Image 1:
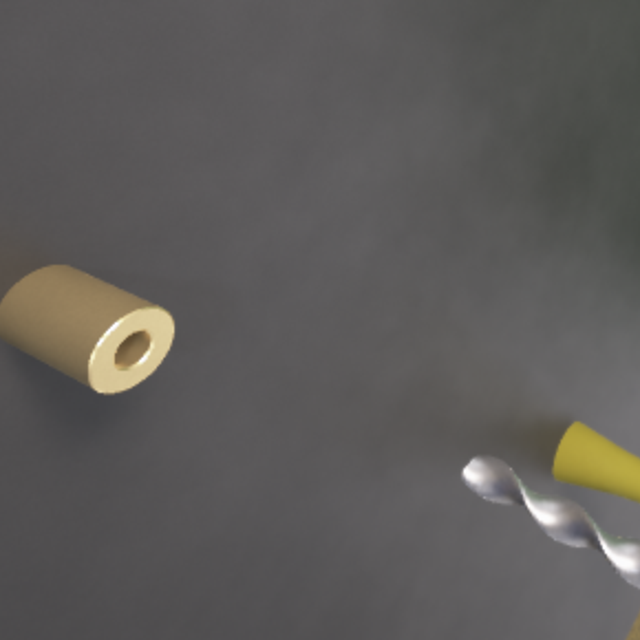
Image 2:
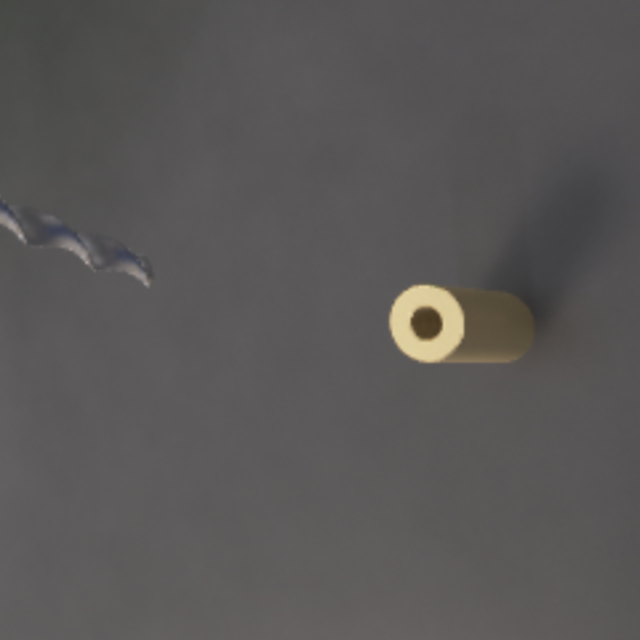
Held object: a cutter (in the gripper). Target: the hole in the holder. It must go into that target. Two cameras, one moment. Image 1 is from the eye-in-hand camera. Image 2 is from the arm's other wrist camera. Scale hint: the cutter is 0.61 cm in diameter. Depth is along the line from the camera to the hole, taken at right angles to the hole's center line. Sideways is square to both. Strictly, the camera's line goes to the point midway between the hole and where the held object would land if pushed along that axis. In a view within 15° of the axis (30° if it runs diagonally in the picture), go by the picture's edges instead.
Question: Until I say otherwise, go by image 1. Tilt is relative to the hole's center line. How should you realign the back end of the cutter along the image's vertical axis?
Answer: Tilt it up

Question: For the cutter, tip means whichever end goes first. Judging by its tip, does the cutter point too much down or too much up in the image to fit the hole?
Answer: up

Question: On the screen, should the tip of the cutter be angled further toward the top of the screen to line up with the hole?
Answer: No

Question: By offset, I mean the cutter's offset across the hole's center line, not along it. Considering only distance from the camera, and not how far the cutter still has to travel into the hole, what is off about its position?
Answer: It is too far from the camera

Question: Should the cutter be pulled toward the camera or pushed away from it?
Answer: pulled

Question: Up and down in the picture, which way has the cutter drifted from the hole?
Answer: Up

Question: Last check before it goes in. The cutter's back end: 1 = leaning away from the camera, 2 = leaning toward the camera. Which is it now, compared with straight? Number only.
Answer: 1
